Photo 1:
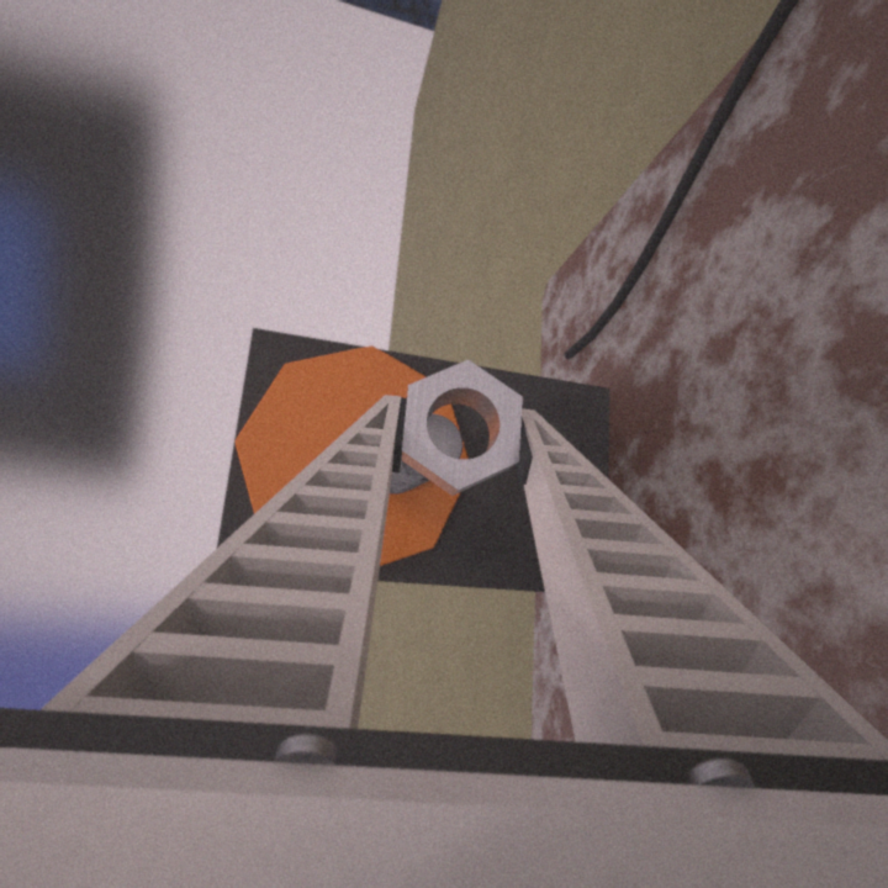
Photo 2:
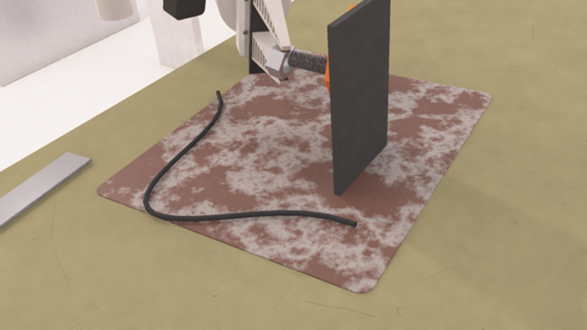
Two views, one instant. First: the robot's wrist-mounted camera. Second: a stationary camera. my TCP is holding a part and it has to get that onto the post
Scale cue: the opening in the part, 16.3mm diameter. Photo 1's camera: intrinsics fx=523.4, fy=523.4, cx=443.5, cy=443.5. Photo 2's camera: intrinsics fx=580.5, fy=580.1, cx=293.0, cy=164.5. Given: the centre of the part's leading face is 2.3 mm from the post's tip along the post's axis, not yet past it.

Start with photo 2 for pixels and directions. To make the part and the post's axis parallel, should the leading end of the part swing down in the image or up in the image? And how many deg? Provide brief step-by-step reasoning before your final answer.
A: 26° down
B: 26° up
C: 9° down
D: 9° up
Leading end at (288, 63)
10 mm back along its center line: (279, 59)
If it were straight, that would be at (279, 61)
The difference has a component of 1.8 px up in the image
At about 1.21 px/mm, that's 1.8 / 1.21 = 1.5 mm
Its tail end leans asin(1.5 / 10) = 9° that way, so its leading end points down in the image
So: D
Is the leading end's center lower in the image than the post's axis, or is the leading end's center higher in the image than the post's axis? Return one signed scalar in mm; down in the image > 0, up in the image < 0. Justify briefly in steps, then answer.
Leading end at (288, 63), post at (292, 57)
Gap along the axis ≈ 2.3 mm
Pushed straight on, it lands at (291, 64)
Its miss has a component of 6.8 px down in the image
Scale that way ≈ 1.23 px/mm
Offset = 6.8 / 1.23 = 5.5 mm
So: +5.5
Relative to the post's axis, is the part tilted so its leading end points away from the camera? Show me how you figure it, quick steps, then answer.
Leading end at (288, 63)
10 mm back along its center line: (279, 59)
If it were straight, that would be at (279, 61)
The difference has a component of 0.5 px towards the camera
At about 0.65 px/mm, that's 0.5 / 0.65 = 0.8 mm
Its tail end leans asin(0.8 / 10) = 5° that way, so its leading end points away from the camera
So: yes
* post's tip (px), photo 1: (433, 443)
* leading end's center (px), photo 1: (456, 435)
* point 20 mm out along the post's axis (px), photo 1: (455, 427)
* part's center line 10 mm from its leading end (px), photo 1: (461, 426)
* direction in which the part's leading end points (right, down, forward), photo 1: [-0.08, 0.19, 0.98]
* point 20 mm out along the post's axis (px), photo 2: (272, 53)
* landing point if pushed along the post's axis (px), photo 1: (454, 437)
